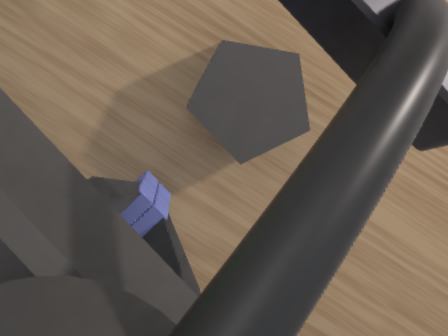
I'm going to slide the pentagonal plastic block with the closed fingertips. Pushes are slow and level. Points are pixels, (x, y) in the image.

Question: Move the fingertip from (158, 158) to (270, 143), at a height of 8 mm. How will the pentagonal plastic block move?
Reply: It slides, and turns counterclockwise by about 35° (seen from above).
